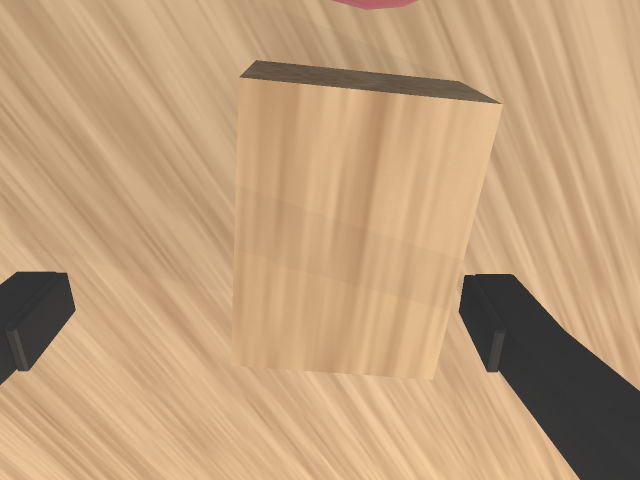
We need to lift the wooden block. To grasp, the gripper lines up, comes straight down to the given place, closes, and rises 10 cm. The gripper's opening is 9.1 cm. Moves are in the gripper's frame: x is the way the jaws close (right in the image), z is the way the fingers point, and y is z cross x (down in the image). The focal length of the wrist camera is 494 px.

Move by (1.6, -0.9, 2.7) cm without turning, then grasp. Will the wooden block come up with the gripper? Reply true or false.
true

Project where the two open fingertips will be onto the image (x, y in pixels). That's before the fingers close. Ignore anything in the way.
(166, 210) and (495, 213)

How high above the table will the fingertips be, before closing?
0.5 cm

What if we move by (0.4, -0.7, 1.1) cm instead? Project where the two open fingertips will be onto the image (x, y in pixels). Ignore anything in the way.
(100, 242) and (467, 245)

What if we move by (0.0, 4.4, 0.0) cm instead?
(104, 428) and (439, 428)

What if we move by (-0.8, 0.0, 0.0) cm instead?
(37, 290) and (426, 293)

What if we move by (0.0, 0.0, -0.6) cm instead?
(61, 304) and (467, 306)

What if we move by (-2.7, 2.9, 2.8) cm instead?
(42, 325) and (337, 326)
